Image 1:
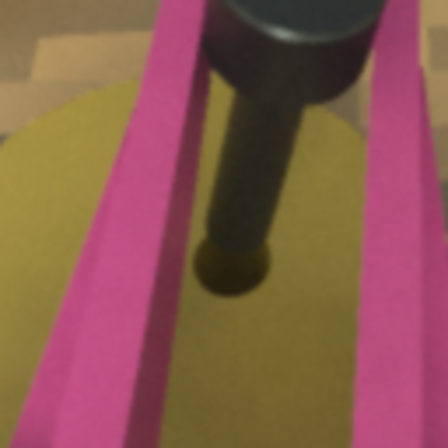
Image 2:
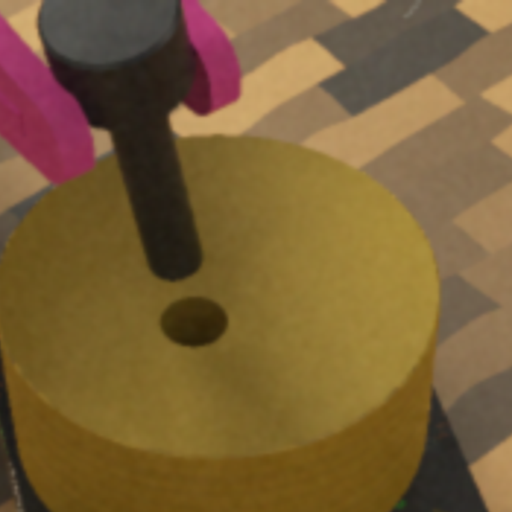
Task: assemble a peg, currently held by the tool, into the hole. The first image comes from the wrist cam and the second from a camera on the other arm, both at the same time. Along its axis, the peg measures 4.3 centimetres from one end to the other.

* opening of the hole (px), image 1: [232, 260]
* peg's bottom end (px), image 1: [237, 224]
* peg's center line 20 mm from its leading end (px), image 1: [265, 117]
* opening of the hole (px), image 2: [194, 321]
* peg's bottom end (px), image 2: [175, 258]
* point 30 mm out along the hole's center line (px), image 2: [185, 144]
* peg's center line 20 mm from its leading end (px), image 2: [146, 152]
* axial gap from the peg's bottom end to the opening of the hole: 11 mm
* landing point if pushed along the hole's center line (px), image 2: [178, 319]
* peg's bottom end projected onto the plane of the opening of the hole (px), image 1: [242, 273]

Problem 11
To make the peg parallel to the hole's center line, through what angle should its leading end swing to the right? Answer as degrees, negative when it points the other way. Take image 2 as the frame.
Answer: -8

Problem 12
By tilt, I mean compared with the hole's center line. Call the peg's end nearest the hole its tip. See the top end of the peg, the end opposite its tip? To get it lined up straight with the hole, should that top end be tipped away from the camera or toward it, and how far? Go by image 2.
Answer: Away from the camera, 7 degrees.

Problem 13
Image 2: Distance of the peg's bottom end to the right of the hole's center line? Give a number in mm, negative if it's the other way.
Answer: -2

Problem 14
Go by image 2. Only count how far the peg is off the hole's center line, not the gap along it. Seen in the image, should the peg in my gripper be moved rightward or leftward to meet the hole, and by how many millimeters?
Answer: Rightward, 2 mm

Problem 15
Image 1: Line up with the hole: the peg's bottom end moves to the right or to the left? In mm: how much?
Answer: 1 mm left

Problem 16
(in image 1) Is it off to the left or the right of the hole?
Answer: right

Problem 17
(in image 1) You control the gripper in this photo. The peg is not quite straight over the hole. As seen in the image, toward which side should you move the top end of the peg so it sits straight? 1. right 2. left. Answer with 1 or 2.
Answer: 2

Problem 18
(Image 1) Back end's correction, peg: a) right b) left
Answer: b
